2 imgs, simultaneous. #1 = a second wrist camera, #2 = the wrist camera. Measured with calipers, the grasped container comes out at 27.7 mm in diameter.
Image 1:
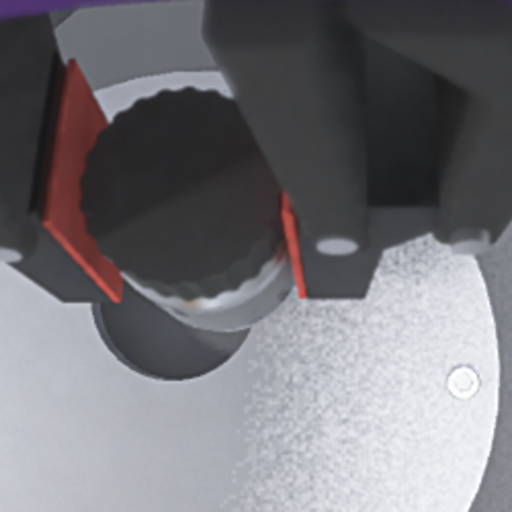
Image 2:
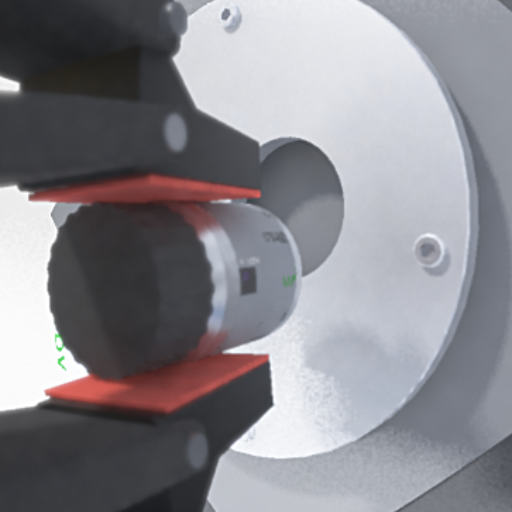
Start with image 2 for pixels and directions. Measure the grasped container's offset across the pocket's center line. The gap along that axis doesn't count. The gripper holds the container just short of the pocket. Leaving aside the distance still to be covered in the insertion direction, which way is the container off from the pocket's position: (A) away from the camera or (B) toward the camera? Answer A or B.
B
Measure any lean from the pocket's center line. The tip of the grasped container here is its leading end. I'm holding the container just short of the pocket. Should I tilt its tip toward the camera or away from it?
Toward the camera.
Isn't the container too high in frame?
No
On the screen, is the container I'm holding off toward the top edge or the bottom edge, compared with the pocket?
bottom
